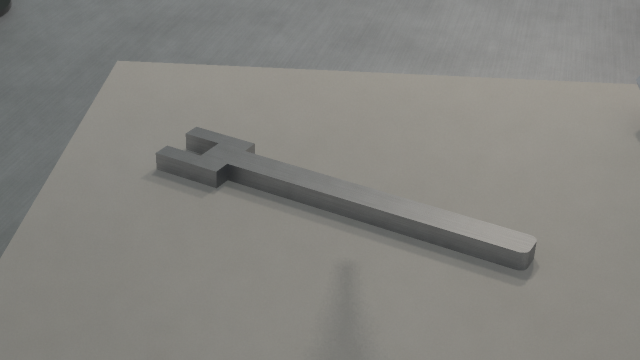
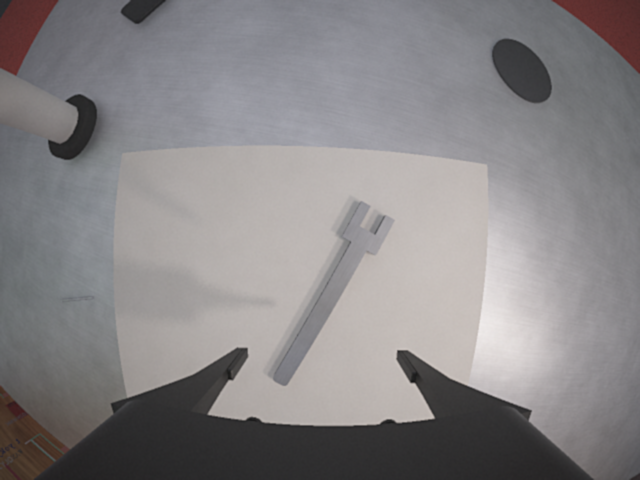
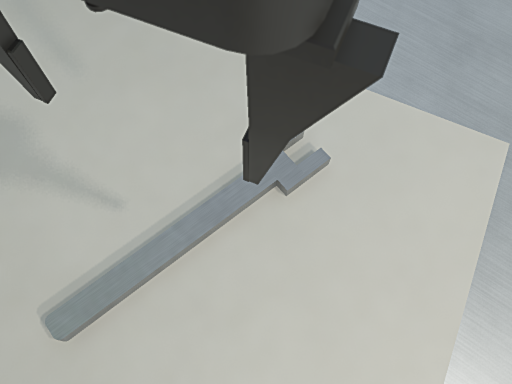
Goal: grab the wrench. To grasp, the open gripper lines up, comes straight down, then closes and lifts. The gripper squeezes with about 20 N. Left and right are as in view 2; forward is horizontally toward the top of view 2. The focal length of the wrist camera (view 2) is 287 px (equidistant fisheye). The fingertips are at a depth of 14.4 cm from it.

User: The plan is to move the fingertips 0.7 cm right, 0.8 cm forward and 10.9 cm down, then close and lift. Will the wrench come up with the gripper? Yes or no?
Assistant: No

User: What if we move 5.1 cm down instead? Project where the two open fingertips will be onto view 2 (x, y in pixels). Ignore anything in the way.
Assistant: (266, 325) and (379, 327)

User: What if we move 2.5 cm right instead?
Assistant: (294, 354) and (439, 351)

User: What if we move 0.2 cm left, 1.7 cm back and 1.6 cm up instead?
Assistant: (240, 392) and (397, 395)

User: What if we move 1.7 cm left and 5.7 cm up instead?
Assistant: (170, 400) and (386, 416)
